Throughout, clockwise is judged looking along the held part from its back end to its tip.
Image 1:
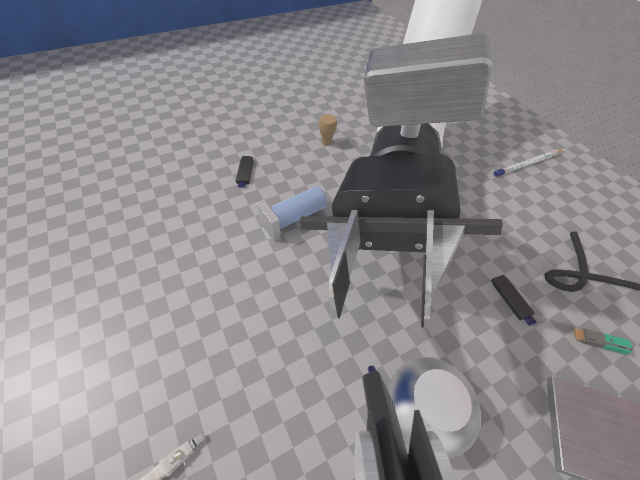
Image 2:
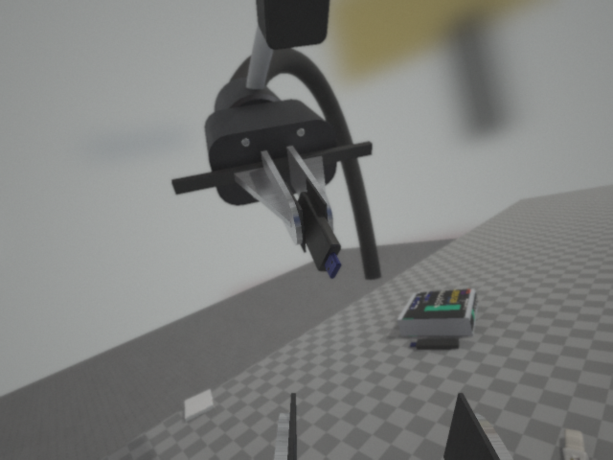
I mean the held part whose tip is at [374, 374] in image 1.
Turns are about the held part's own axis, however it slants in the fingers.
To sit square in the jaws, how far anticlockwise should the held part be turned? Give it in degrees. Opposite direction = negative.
-24

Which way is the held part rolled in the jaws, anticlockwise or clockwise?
Anticlockwise
